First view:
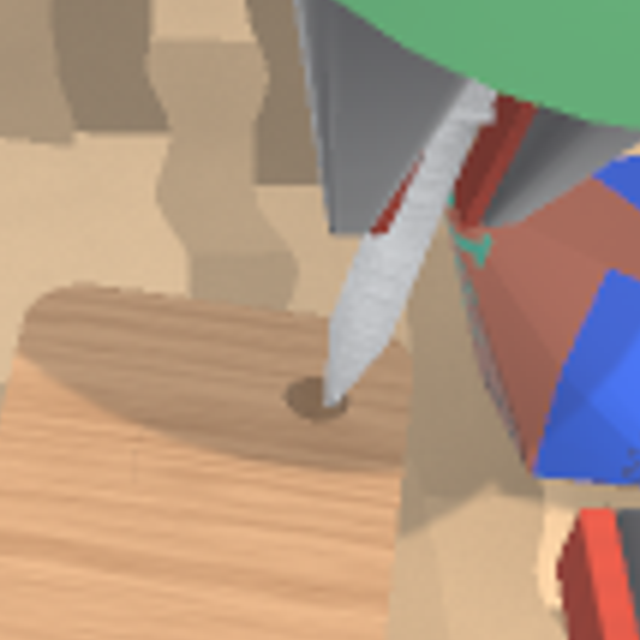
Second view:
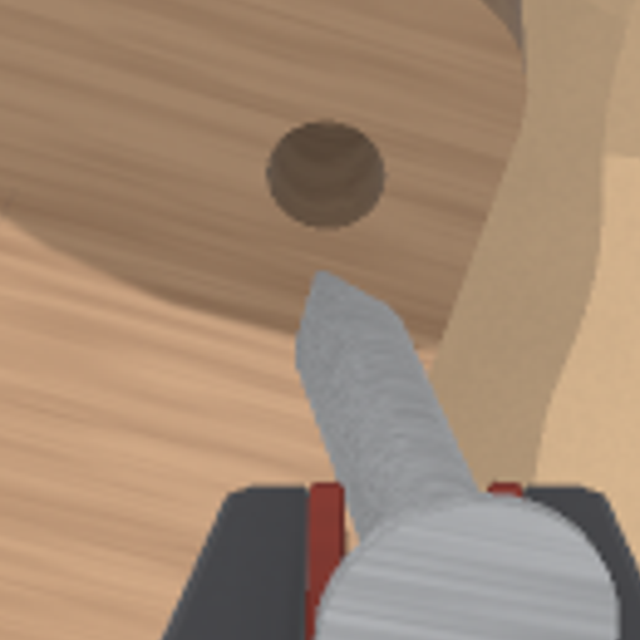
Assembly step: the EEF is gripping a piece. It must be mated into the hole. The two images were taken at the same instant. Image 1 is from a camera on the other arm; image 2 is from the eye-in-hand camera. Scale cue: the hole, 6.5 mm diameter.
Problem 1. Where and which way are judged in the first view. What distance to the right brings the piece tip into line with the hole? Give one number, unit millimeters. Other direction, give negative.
-1
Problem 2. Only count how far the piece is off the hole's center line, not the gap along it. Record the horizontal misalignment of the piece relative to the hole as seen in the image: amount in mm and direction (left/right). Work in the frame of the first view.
1 mm right
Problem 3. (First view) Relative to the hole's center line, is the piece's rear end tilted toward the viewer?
No
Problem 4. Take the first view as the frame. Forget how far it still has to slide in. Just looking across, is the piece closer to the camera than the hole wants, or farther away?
closer
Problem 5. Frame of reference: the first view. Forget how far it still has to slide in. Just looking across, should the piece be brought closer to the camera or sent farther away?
farther away
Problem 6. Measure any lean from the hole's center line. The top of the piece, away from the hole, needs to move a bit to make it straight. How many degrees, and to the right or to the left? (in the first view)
9° to the left
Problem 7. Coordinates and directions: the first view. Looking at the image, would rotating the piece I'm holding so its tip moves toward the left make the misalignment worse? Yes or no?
Yes
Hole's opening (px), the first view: (317, 399)
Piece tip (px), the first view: (329, 404)
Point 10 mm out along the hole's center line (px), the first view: (331, 324)
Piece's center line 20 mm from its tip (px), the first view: (397, 236)
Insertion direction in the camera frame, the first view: [0.01, 0.65, 0.76]
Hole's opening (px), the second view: (326, 175)
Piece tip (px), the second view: (322, 278)
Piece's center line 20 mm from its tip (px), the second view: (391, 448)
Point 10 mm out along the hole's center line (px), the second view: (320, 265)
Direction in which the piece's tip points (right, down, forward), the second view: [-0.19, -0.53, 0.82]
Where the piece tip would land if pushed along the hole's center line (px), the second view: (324, 247)
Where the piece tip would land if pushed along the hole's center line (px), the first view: (324, 429)
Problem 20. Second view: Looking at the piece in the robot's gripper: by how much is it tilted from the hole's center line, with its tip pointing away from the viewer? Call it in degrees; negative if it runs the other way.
5
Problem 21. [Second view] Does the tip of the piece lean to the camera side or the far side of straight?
It leans to the far side, by 5°.
